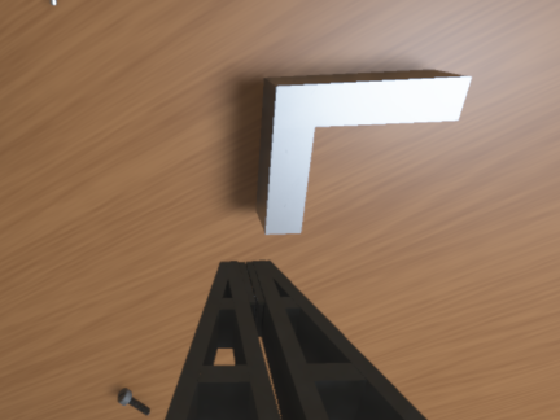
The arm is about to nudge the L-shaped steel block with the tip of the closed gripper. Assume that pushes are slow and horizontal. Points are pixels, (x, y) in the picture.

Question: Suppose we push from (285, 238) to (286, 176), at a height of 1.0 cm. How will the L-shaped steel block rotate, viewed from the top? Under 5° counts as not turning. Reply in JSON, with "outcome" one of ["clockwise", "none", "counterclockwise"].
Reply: {"outcome": "clockwise"}
